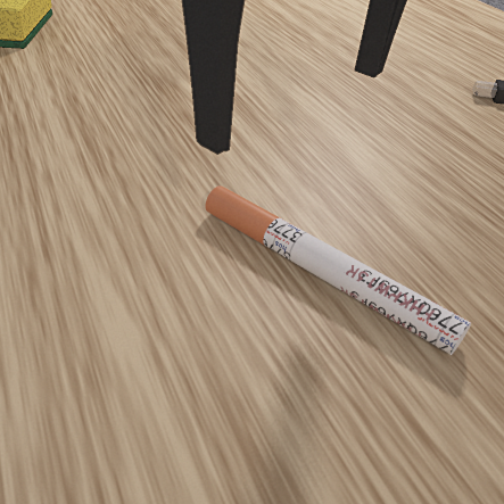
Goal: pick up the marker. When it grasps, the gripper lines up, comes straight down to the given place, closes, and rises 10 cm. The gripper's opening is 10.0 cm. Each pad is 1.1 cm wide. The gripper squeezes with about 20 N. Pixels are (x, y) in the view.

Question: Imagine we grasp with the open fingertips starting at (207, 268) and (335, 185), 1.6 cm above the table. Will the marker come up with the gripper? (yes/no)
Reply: no
